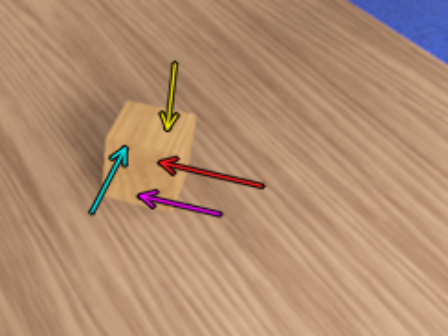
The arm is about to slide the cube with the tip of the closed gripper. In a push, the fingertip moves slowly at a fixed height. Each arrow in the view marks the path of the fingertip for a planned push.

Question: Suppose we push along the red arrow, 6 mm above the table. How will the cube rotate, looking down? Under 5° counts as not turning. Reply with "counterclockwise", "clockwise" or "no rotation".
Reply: counterclockwise
